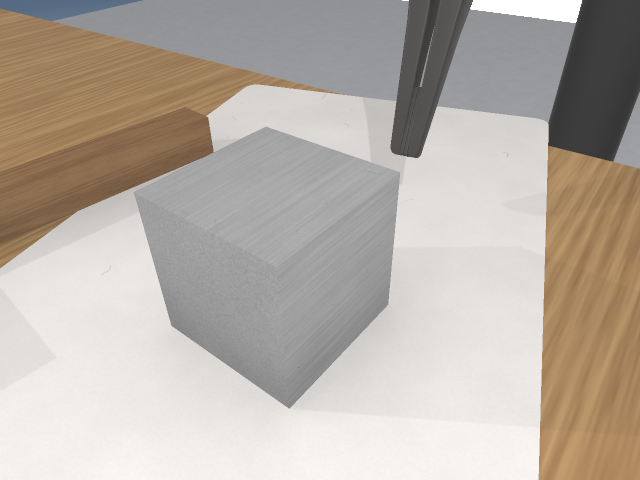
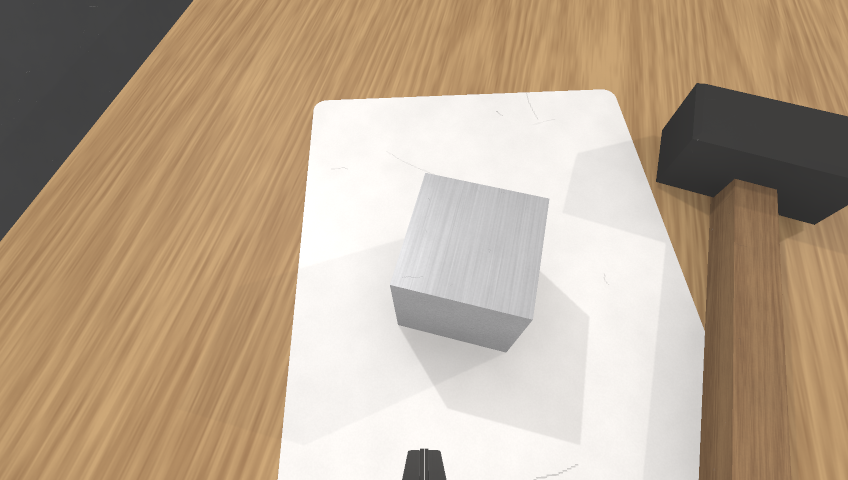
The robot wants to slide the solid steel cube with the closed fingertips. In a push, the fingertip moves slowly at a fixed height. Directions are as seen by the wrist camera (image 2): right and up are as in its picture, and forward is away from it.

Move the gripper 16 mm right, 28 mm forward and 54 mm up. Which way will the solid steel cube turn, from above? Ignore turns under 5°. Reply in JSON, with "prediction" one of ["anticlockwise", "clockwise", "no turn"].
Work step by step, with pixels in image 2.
The push goes from (424, 457) to (459, 306).
In image 2, it goes mostly up.
The center of mass is at (467, 266).
The push's line passes through the center of mass.
Pushing up, through the center of mass, slides it with almost no turn.
Answer: {"prediction": "no turn"}
